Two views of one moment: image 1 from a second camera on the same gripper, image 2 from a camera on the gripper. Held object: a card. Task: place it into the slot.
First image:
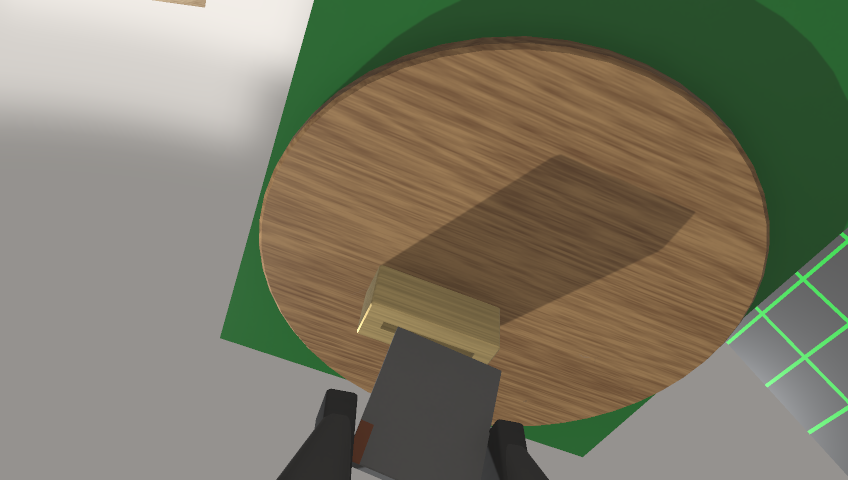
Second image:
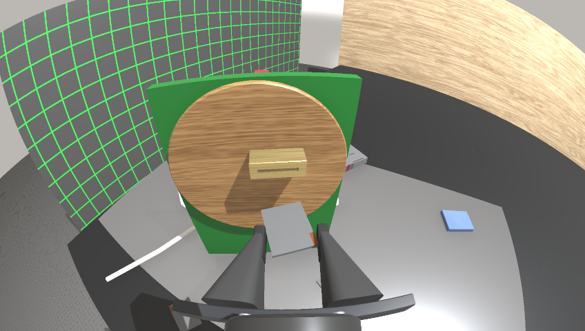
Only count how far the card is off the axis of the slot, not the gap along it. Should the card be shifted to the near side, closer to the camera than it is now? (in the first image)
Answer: No
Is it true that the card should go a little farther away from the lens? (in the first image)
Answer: Yes
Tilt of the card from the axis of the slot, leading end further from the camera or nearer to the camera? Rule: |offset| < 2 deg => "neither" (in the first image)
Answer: neither
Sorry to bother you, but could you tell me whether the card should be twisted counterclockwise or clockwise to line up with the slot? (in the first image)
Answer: Clockwise
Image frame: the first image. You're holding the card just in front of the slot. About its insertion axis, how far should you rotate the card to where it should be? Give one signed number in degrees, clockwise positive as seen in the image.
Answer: +4°
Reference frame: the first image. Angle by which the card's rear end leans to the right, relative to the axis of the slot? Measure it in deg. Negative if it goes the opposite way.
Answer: -9
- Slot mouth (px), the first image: (427, 341)
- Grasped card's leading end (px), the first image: (448, 350)
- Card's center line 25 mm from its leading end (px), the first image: (418, 452)
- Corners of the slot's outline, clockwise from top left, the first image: (383, 321), (475, 353), (470, 359), (380, 328)
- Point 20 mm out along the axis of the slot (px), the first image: (419, 409)
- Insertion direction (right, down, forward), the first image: [0.10, -0.63, 0.77]
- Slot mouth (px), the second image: (278, 170)
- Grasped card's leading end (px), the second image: (280, 206)
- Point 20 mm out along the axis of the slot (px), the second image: (281, 194)
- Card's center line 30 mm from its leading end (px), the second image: (294, 248)
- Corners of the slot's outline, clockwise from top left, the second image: (257, 169), (298, 167), (298, 171), (257, 173)
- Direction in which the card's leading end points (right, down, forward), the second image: [-0.27, -0.57, 0.78]
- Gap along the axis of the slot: 14.9 mm
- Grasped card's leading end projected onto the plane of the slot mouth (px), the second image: (278, 189)
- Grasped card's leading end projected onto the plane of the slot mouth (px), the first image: (452, 301)
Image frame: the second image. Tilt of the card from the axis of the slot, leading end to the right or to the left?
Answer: Left
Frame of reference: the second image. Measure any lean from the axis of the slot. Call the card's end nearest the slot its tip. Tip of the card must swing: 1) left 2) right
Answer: 2
